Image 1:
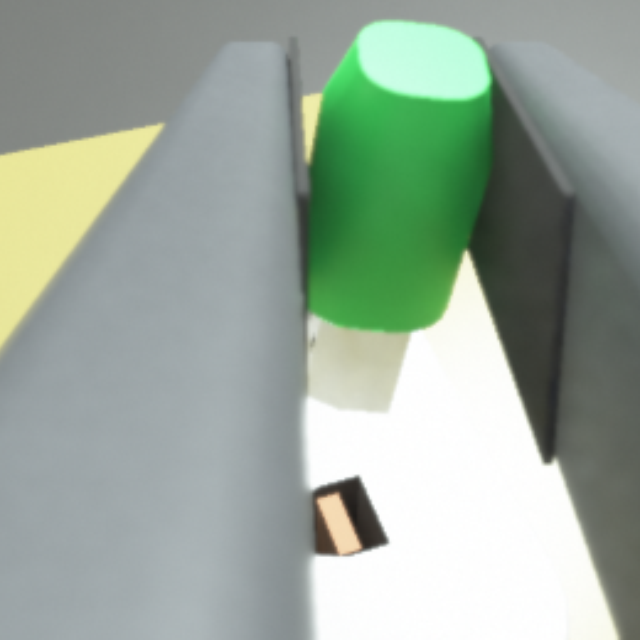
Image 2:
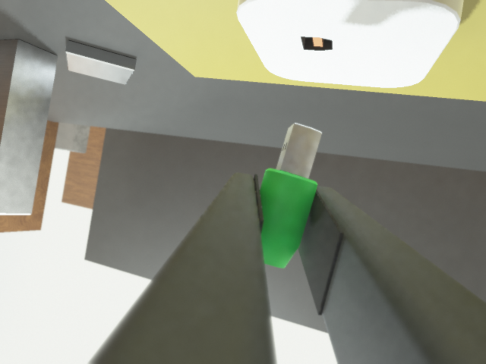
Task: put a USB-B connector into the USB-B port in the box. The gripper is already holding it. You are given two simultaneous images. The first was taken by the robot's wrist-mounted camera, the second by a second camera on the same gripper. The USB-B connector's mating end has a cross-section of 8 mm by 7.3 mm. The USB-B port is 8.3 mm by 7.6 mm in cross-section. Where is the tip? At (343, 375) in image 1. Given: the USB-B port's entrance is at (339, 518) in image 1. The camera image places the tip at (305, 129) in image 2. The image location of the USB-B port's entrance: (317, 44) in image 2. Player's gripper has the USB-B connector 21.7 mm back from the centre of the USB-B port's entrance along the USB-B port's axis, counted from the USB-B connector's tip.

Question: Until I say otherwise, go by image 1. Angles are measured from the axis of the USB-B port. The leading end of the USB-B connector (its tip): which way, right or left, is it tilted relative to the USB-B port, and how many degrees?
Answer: Left, 8°
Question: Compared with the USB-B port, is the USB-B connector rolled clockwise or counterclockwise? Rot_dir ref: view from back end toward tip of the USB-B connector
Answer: clockwise
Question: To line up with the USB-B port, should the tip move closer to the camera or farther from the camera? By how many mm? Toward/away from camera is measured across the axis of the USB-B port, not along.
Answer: farther, 0.8 mm
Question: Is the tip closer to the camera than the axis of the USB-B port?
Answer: yes
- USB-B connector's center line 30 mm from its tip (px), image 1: (411, 102)
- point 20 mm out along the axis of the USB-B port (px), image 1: (346, 381)
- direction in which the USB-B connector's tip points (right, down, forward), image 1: [-0.13, 0.82, 0.56]
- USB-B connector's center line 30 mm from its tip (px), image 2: (270, 245)
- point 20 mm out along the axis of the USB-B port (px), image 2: (304, 122)
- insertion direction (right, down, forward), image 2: [0.16, -0.99, 0.01]
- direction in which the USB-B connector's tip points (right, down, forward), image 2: [0.29, -0.96, 0.02]
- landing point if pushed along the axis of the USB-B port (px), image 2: (319, 43)
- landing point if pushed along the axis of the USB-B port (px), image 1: (336, 526)
